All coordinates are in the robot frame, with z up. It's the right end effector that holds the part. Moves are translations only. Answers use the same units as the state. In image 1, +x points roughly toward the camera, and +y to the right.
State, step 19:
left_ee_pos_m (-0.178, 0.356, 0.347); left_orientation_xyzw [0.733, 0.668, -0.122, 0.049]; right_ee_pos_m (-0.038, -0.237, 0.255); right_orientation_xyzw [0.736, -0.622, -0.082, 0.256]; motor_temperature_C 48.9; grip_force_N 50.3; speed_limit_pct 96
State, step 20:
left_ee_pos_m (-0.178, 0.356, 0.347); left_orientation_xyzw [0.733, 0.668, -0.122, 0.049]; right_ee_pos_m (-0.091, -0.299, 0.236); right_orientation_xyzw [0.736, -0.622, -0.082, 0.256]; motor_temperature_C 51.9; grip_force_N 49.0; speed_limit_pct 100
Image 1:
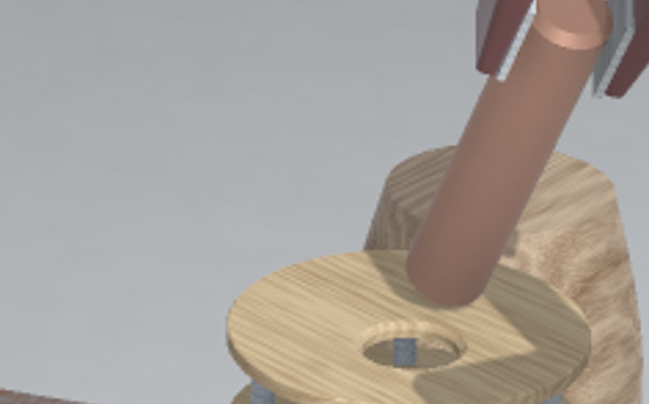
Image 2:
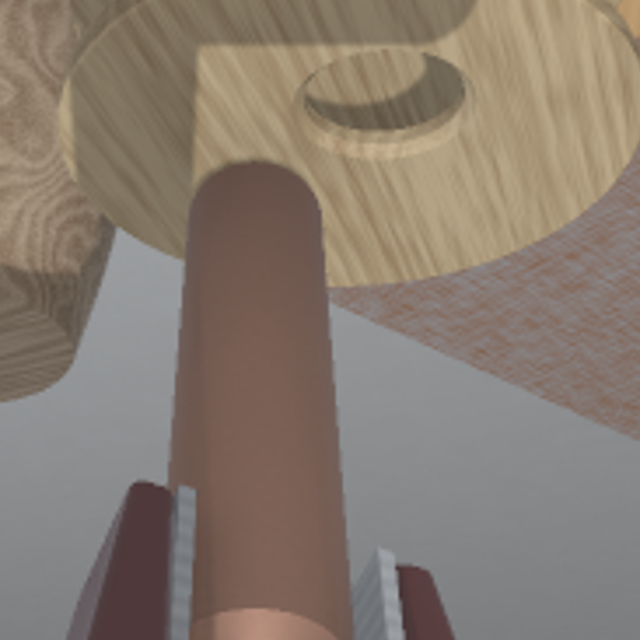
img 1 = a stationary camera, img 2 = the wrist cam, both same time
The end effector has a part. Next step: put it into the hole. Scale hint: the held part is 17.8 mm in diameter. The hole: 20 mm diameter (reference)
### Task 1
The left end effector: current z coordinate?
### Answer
0.347
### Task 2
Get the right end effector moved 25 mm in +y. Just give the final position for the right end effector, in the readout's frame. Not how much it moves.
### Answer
(-0.091, -0.274, 0.236)
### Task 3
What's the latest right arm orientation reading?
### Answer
[0.736, -0.622, -0.082, 0.256]
